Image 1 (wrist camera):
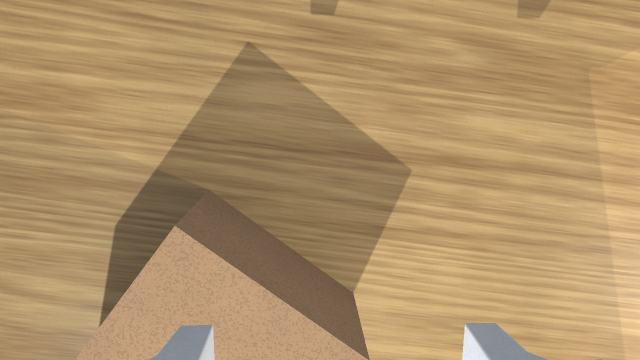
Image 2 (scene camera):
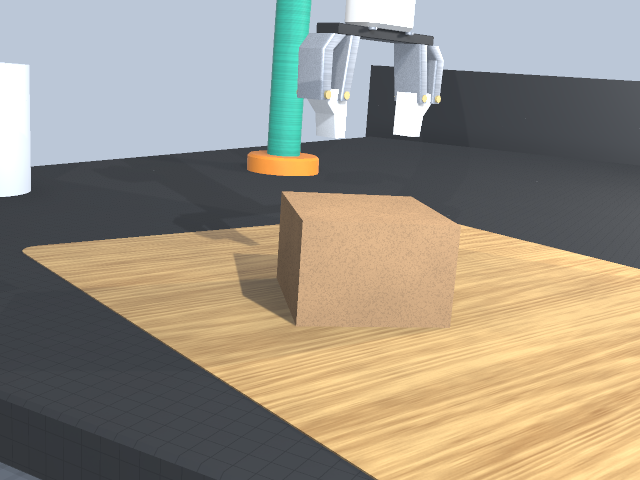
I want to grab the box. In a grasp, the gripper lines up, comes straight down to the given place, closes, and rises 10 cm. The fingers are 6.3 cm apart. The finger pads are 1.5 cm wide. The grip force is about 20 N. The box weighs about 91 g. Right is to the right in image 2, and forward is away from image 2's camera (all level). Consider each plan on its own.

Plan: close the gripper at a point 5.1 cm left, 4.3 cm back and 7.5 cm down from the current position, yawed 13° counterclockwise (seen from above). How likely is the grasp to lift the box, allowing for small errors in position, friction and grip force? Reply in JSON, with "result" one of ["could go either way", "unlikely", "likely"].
{"result": "unlikely"}

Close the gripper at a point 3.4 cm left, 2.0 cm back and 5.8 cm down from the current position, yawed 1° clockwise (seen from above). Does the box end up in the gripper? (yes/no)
no

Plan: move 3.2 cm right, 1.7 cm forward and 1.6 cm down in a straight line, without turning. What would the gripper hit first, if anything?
Nothing

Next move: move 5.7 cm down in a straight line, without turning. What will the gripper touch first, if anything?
The box
